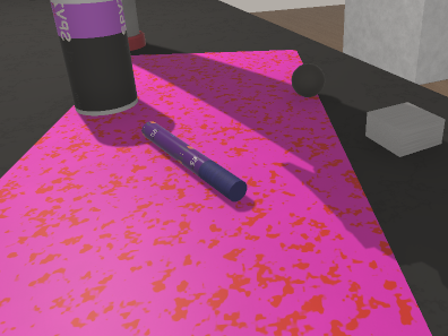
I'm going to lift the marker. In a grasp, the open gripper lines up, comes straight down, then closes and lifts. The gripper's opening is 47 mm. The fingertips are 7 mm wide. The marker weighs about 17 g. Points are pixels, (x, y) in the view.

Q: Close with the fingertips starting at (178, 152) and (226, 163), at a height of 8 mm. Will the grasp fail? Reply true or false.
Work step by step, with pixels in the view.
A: Way in: a finger hits the marker at (178, 143).
Answer: true
